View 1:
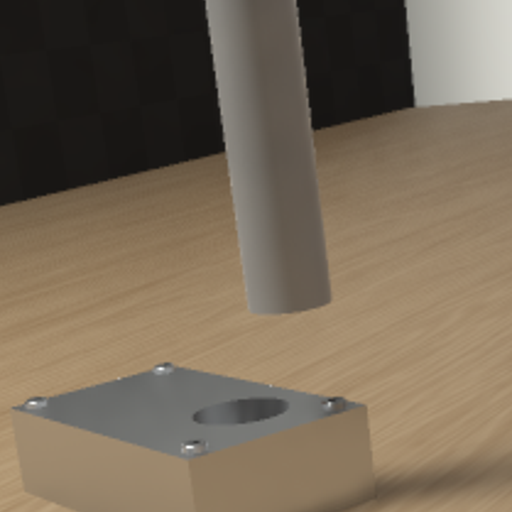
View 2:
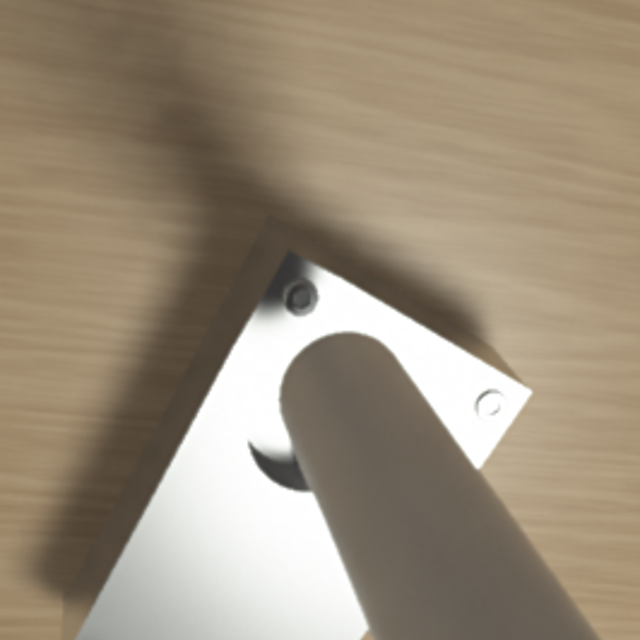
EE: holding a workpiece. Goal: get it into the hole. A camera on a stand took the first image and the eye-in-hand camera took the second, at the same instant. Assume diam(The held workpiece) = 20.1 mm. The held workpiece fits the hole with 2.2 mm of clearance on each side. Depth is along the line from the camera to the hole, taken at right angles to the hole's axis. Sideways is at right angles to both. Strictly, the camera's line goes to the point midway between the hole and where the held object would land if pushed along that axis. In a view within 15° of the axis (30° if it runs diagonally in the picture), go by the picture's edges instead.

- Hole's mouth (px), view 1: (241, 411)
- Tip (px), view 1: (290, 304)
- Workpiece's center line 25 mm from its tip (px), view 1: (276, 198)
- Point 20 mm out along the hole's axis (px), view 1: (230, 331)
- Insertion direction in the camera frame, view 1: [0.12, 0.95, 0.28]
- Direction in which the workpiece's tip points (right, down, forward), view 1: [0.12, 0.95, 0.30]
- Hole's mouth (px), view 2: (314, 431)
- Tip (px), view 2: (342, 396)
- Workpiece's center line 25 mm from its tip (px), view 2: (381, 465)
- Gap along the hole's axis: 26.0 mm
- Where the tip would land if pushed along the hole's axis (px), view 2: (314, 338)
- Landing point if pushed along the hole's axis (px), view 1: (303, 410)
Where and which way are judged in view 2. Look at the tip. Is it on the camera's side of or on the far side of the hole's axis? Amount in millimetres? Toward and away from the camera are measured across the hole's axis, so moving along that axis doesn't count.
15.2 mm to the camera's side
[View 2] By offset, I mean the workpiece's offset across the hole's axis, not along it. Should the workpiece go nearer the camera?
No
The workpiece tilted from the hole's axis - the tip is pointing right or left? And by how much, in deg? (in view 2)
1° left
